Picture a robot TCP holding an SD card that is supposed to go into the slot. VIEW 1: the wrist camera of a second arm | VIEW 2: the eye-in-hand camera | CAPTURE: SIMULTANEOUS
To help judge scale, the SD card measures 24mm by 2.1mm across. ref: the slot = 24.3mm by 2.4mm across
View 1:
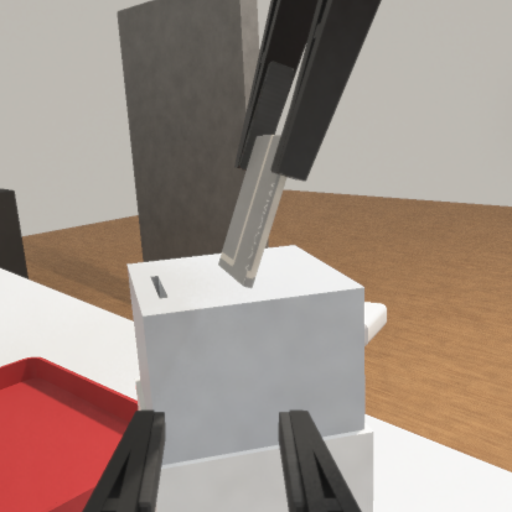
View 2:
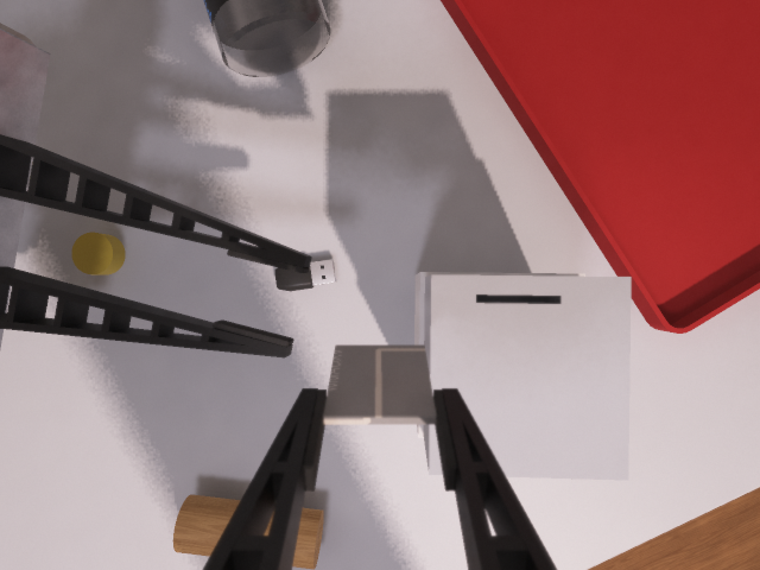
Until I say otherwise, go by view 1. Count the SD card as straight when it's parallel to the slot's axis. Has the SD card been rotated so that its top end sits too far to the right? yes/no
yes

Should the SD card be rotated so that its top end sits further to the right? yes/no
no

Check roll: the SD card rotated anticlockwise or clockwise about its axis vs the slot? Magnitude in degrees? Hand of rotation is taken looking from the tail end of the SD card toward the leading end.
0°

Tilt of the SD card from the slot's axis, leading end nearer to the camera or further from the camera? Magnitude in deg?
6° nearer

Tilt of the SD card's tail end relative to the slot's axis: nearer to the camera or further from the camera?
Further

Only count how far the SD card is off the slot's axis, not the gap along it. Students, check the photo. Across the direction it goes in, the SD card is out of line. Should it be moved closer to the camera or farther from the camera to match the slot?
Farther

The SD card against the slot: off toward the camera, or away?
toward the camera

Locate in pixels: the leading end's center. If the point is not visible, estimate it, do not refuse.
[233, 276]

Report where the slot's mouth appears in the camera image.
[158, 286]

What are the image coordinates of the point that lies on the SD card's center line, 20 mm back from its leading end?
[260, 189]

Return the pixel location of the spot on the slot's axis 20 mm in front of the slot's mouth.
[151, 217]

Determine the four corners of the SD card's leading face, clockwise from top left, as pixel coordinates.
[217, 265], [225, 267], [252, 289], [242, 286]

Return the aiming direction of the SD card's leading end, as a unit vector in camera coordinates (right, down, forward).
[-0.29, 0.95, 0.15]

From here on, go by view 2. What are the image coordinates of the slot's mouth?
[518, 299]

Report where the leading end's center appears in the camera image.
[380, 348]

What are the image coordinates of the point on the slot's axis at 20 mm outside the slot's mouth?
[536, 301]

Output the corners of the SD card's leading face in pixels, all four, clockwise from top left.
[335, 344], [424, 344], [424, 351], [335, 351]

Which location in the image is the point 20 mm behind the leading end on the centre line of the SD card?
[380, 389]

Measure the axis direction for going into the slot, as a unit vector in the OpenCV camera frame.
[0.04, 0.00, 1.00]

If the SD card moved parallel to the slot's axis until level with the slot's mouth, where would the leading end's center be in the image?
[381, 343]

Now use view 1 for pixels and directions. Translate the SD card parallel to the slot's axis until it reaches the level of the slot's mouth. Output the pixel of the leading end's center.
[236, 323]

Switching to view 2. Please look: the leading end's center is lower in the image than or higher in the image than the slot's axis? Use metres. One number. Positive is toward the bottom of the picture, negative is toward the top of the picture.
0.0129

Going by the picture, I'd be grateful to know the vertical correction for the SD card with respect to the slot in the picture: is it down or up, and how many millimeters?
Up, 12.9 mm

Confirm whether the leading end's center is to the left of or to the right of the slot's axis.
Left
